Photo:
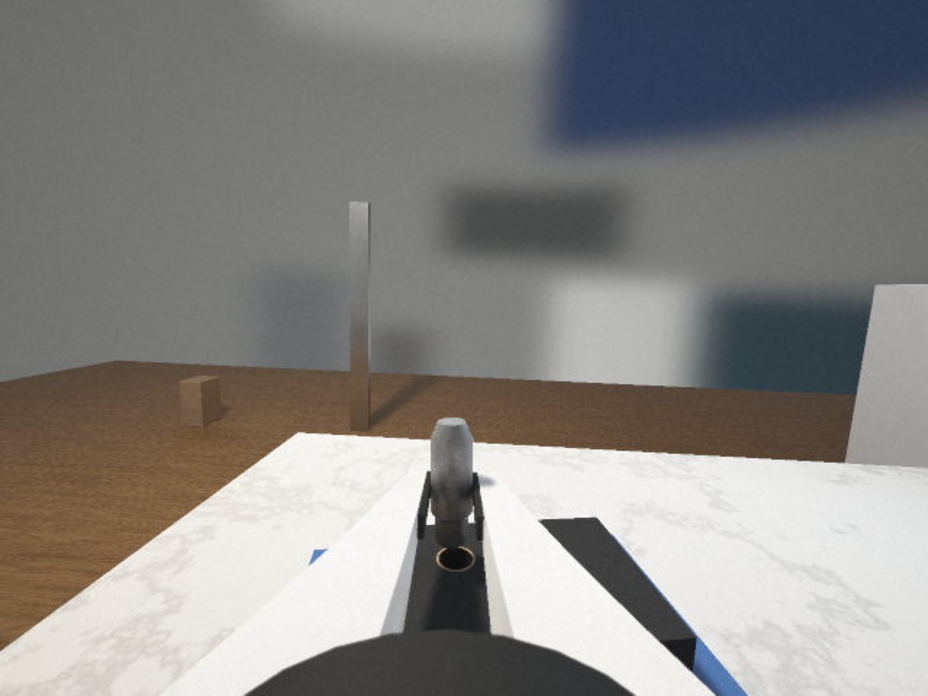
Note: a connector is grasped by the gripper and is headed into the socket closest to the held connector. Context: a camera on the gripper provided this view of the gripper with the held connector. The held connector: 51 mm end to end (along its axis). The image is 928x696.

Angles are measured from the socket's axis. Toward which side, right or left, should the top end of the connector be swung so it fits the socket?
right

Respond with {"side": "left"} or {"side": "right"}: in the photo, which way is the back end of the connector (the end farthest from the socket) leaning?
{"side": "left"}

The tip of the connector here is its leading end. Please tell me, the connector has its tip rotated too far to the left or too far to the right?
Too far to the right.

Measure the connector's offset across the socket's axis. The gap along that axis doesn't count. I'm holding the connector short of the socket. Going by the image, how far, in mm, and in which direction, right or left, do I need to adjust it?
1.9 mm, right

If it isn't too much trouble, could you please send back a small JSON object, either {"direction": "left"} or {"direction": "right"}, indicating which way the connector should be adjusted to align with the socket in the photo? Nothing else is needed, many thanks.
{"direction": "right"}

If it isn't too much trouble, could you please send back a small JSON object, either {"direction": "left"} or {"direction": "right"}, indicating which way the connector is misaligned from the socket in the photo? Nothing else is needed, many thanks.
{"direction": "left"}

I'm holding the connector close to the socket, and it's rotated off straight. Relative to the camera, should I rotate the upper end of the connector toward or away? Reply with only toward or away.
toward

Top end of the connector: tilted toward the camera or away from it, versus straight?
Away
